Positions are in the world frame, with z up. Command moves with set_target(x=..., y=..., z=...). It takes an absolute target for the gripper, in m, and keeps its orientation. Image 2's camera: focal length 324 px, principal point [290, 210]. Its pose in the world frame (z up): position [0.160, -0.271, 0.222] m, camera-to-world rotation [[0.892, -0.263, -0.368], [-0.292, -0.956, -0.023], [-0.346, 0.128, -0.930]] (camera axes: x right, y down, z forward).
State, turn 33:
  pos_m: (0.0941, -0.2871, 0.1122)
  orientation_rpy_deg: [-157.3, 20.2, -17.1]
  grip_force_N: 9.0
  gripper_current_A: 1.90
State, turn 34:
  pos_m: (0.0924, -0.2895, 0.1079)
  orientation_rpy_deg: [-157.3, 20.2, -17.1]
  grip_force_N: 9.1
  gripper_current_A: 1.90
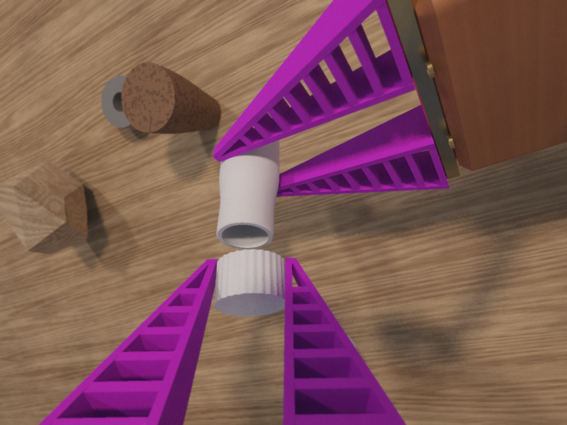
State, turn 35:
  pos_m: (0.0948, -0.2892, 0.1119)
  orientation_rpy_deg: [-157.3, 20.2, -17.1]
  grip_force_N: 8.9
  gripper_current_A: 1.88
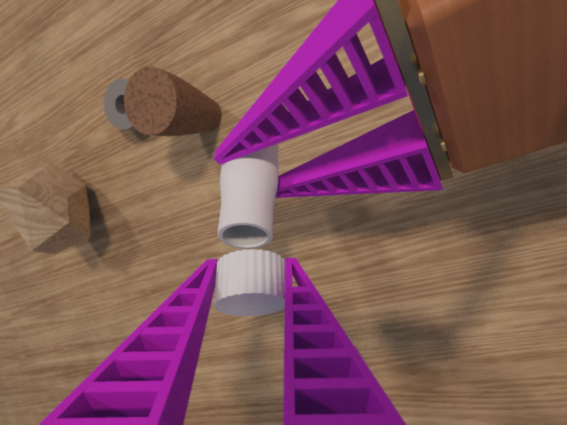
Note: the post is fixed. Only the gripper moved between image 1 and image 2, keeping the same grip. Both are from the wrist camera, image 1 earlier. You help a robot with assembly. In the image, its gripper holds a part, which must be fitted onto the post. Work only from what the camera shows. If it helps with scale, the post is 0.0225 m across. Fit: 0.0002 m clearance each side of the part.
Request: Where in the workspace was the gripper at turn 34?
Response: (0.0924, -0.2895, 0.1079)

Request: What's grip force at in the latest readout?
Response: 8.9 N

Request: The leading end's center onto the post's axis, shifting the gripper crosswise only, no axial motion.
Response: set_target(x=0.0929, y=-0.2874, z=0.1142)
